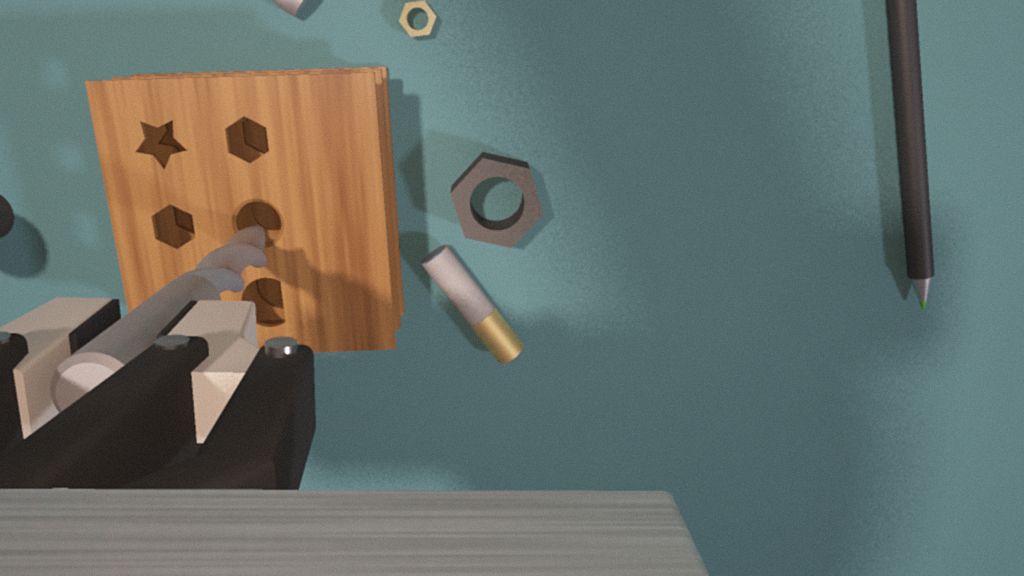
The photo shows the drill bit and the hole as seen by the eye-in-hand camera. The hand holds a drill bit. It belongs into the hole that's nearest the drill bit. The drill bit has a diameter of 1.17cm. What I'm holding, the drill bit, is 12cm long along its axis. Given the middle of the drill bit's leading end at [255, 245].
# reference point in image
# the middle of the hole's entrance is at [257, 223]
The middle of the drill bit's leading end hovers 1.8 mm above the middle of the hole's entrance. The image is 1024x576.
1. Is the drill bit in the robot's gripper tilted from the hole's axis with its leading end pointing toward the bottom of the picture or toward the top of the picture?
down
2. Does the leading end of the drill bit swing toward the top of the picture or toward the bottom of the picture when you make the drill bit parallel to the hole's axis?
up
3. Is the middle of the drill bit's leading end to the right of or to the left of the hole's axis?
left
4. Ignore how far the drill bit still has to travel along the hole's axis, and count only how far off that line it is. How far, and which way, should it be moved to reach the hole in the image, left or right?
1 mm right
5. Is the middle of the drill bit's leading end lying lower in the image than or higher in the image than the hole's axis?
lower
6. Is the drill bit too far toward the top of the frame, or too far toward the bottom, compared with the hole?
Too far toward the bottom
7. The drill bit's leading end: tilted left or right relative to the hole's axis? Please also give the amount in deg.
4° left
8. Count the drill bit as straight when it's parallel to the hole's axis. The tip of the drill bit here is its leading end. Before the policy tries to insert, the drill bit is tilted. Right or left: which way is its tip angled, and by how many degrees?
Left, 4 degrees
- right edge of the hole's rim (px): [280, 223]
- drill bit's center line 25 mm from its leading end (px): [236, 262]
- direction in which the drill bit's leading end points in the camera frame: [-0.12, -0.23, 0.97]
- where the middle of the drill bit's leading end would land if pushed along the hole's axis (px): [256, 243]
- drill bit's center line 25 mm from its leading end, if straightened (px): [229, 270]
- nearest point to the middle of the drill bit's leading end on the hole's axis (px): [256, 225]
